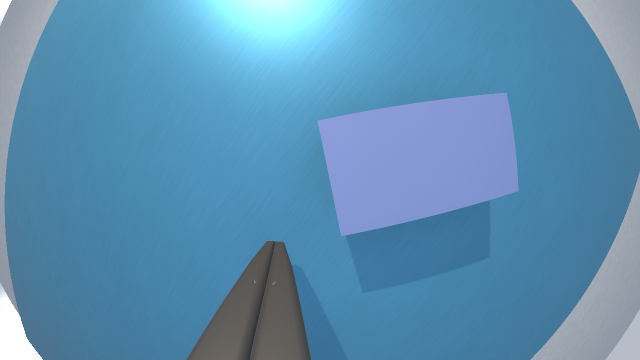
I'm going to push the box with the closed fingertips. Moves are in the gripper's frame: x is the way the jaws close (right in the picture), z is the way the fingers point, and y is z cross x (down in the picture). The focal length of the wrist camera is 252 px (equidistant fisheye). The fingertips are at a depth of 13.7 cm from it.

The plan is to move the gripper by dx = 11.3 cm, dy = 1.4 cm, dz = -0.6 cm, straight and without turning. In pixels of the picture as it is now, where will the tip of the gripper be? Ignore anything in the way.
(460, 268)

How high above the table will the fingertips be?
1.7 cm

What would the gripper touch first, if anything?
Nothing
